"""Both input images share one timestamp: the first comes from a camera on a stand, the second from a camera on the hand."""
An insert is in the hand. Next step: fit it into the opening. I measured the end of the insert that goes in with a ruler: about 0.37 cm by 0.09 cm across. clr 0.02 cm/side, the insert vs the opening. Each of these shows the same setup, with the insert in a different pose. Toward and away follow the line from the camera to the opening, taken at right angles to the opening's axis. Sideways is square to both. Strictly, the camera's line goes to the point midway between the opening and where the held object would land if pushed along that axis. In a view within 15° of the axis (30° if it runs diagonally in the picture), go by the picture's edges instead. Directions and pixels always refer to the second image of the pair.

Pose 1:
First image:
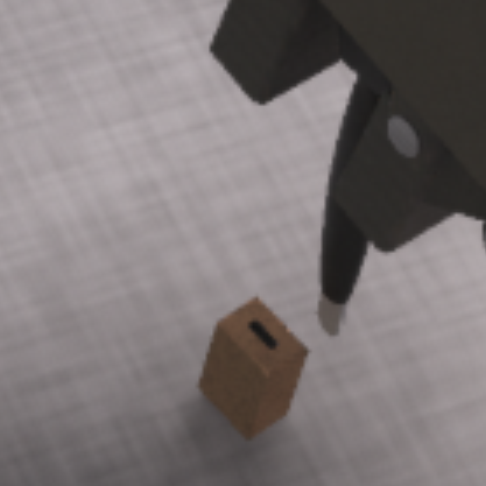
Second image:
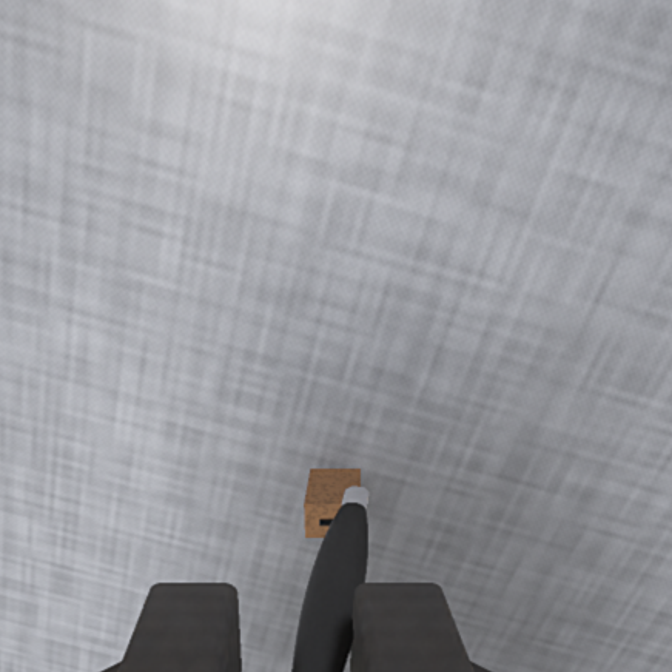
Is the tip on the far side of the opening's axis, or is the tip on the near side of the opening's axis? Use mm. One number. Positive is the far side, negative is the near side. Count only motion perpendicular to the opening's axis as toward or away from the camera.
-6.5
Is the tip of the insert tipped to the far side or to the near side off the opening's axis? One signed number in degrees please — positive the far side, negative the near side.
-1.1
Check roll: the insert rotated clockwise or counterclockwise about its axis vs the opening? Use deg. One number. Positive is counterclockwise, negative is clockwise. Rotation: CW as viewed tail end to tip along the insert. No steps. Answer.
-2.1
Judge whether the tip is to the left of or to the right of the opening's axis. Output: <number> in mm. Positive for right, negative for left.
3.9
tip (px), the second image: (358, 488)

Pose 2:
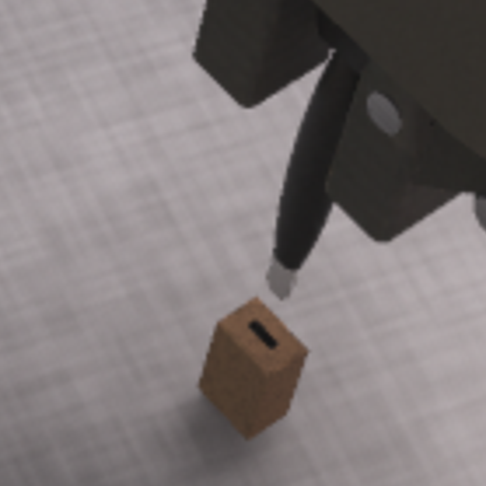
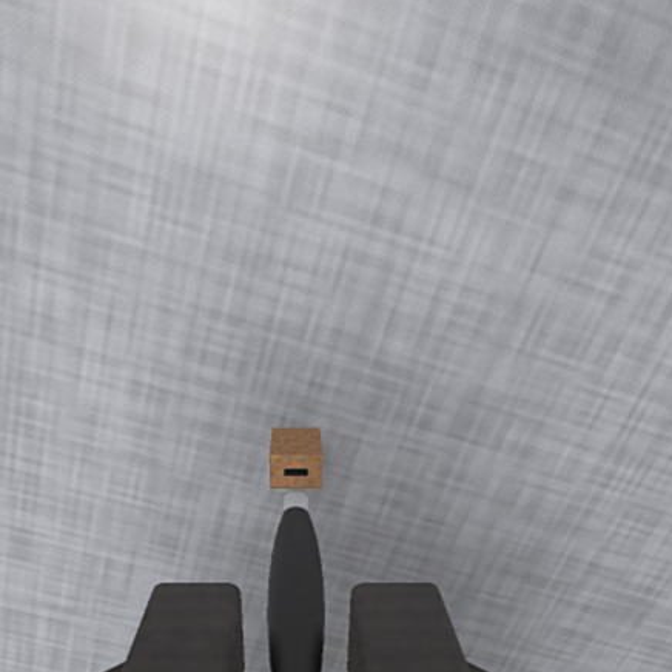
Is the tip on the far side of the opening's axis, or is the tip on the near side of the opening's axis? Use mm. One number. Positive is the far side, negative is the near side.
0.0
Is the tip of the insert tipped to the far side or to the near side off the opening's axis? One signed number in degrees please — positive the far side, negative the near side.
0.0
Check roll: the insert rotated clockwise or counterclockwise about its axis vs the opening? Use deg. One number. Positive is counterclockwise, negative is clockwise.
0.0
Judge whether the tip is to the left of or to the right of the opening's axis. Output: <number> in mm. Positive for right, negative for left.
0.0
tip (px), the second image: (295, 493)

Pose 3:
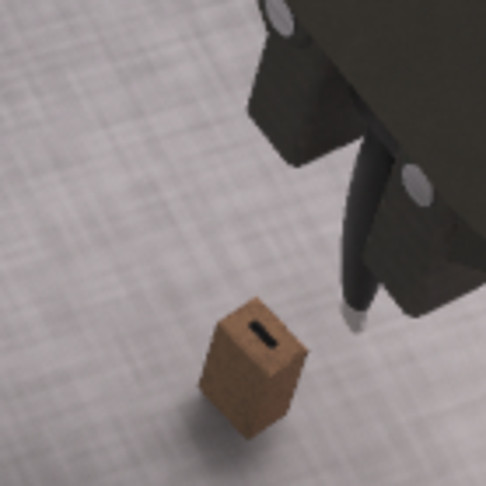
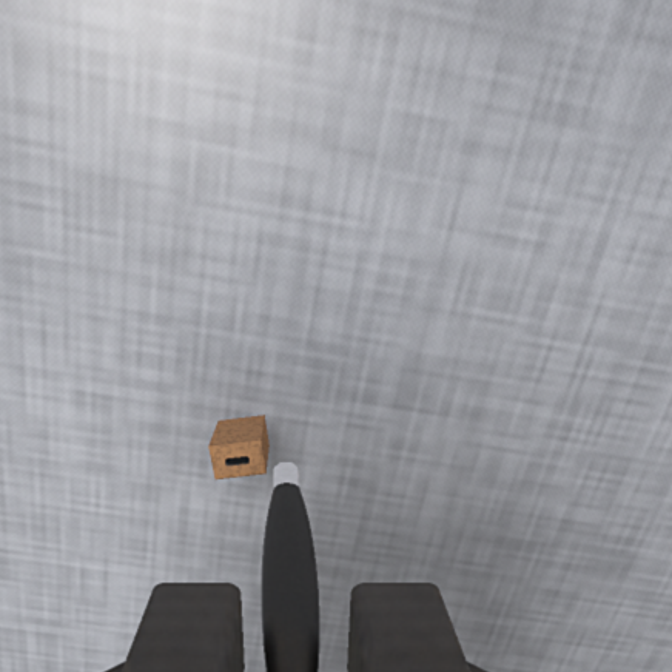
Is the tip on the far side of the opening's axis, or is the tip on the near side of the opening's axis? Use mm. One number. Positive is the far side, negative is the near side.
-5.1
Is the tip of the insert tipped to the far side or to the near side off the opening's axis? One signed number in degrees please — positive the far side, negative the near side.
-8.7
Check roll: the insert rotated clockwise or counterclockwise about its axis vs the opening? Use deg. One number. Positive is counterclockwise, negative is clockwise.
-7.2
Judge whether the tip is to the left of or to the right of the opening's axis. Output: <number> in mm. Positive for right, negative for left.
7.9
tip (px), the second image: (285, 463)

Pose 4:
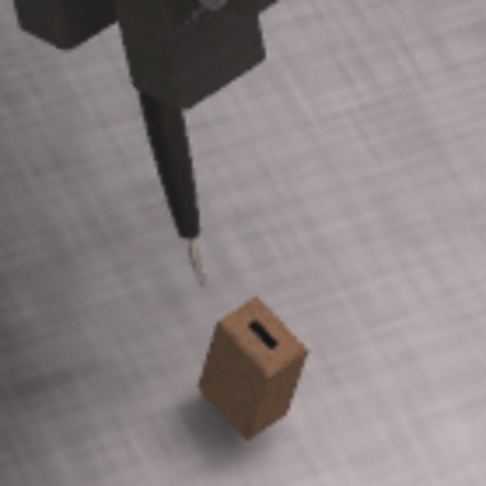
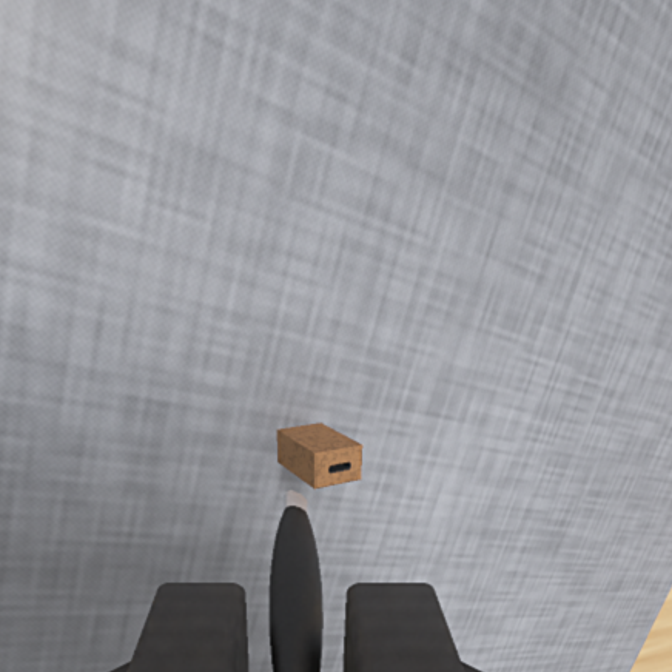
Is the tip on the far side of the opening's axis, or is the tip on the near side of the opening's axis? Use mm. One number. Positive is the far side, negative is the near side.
-5.6
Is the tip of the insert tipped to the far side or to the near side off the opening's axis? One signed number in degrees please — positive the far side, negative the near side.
20.2
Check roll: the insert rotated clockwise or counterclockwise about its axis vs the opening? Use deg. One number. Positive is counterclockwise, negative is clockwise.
-26.9
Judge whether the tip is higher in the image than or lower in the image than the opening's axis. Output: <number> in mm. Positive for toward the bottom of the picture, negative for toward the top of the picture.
7.5
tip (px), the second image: (296, 493)
